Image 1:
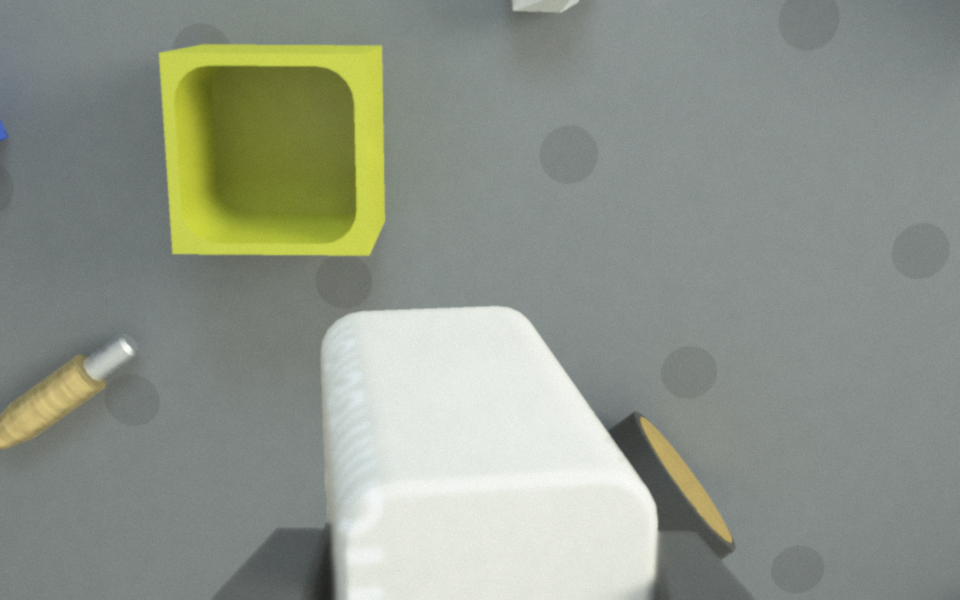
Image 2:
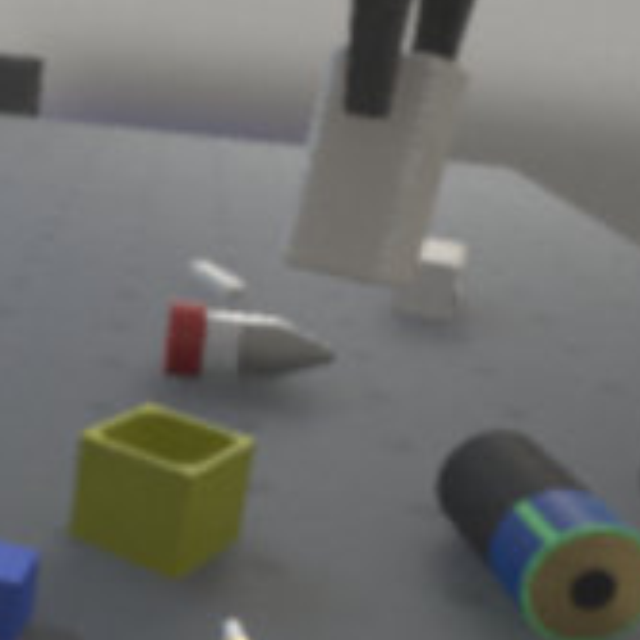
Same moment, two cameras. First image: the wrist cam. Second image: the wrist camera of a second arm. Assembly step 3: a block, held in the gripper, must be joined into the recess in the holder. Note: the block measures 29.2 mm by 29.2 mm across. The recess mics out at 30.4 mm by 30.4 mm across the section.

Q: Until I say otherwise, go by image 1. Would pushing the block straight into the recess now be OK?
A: Not yet. Swing the block's back end 9.6 deg left, pivoting on its tip. Move the block 30.0 mm left and 28.0 mm toward the top of the picture. Then push it straight in.
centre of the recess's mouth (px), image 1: (266, 156)
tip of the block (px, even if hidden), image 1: (429, 409)
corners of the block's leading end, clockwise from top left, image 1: (326, 317), (529, 309), (525, 494), (332, 506)
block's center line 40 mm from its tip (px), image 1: (474, 547)
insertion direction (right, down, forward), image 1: [0.01, -0.26, 0.96]
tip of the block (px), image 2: (344, 274)
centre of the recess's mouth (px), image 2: (169, 437)
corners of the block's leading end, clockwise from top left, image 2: (275, 261), (316, 264), (412, 287), (376, 286)
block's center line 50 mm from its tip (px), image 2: (396, 79)
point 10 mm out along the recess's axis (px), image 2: (174, 402)
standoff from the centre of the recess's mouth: 46.9 mm
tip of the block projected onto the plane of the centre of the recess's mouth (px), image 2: (312, 440)
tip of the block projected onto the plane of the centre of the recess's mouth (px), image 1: (443, 314)
